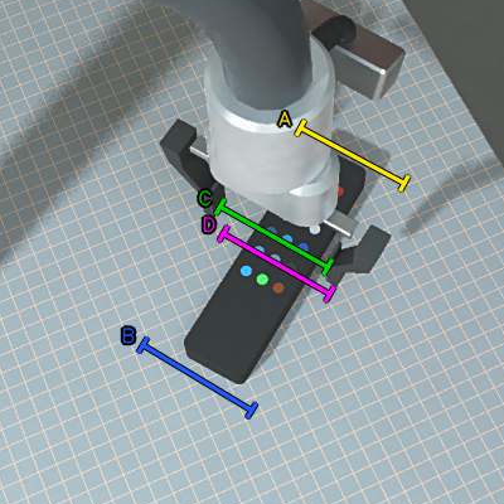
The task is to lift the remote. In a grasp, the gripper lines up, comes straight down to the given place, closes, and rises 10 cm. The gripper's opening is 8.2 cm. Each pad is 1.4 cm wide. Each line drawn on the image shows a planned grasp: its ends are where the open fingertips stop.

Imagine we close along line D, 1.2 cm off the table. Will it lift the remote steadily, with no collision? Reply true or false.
true
